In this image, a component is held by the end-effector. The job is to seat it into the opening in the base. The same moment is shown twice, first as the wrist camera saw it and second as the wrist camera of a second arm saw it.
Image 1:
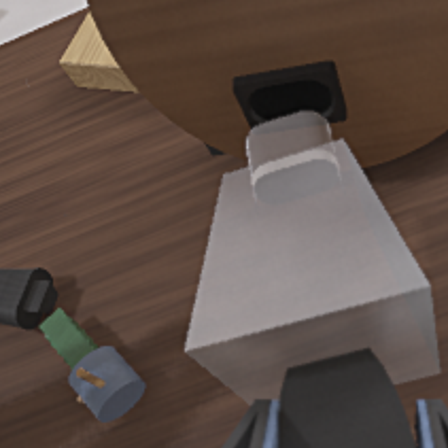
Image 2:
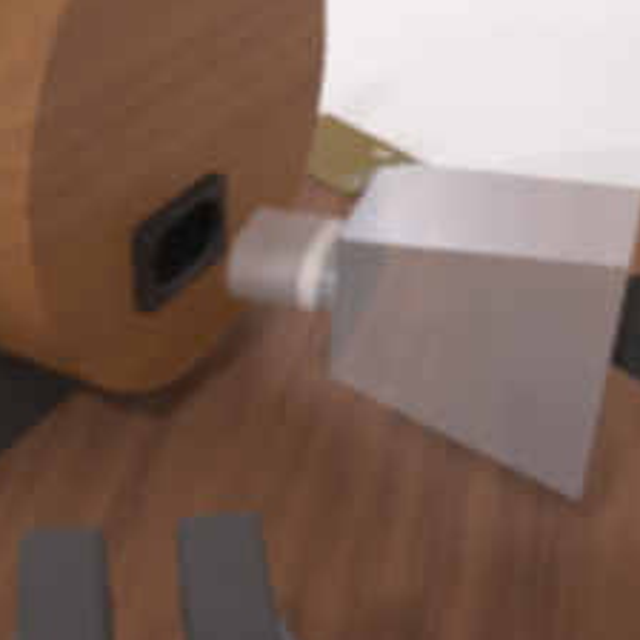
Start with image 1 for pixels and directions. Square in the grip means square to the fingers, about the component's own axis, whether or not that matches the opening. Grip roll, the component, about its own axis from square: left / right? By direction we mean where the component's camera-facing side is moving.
Left
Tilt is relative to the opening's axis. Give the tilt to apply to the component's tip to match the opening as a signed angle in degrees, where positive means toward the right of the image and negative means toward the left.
+10°
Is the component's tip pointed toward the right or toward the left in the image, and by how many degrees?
Toward the left, 10°
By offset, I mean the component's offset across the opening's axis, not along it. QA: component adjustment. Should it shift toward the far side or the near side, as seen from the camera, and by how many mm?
Far side, 2.0 mm
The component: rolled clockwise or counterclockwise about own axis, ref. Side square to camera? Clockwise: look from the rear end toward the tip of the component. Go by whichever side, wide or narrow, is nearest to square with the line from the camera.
Counterclockwise
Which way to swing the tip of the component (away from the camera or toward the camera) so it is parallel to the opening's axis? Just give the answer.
Toward
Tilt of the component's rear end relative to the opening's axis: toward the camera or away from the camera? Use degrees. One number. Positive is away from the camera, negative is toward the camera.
-4
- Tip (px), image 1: (287, 134)
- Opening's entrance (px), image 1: (291, 104)
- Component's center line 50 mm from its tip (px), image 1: (320, 307)
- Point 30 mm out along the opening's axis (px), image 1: (286, 199)
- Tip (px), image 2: (246, 251)
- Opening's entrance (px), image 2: (189, 244)
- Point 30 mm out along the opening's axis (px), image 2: (339, 289)
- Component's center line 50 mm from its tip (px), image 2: (534, 303)
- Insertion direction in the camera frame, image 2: [-0.87, -0.30, 0.39]
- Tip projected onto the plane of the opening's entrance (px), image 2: (189, 233)
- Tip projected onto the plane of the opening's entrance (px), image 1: (289, 98)
